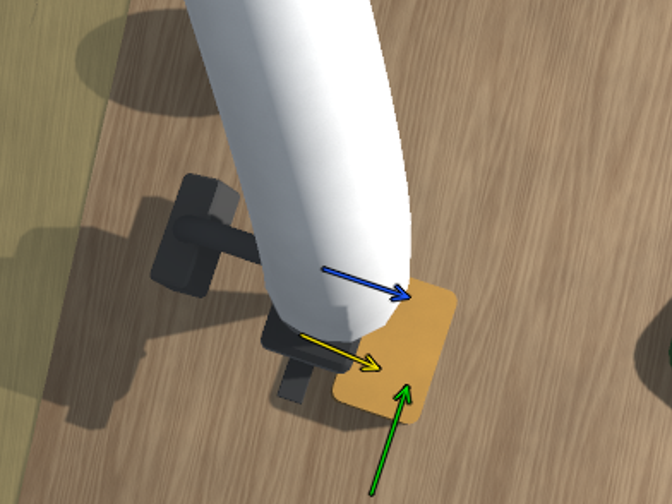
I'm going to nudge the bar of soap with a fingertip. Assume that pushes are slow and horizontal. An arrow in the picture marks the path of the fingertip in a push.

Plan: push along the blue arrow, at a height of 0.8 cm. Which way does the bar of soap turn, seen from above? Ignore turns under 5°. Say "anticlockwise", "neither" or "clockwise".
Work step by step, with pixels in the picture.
The push goes from [323, 268] to [407, 297].
In the picture, it goes mostly right.
The center of mass is at [393, 347].
The push's line passes above the center of mass.
Pushing right, above the center of mass, turns it clockwise.
Answer: clockwise
